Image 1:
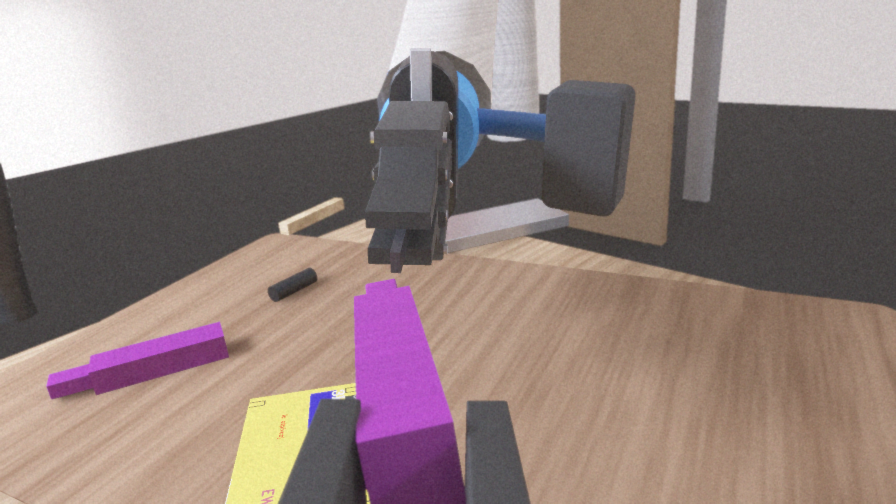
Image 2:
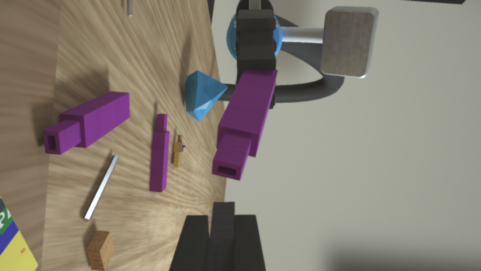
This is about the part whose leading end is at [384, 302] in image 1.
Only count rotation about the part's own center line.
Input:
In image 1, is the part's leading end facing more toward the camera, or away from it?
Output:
Away

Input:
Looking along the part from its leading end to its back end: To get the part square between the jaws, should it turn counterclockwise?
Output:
Yes

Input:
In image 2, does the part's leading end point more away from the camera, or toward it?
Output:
Toward

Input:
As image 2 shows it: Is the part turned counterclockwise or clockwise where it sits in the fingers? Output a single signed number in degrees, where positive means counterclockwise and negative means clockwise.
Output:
-9
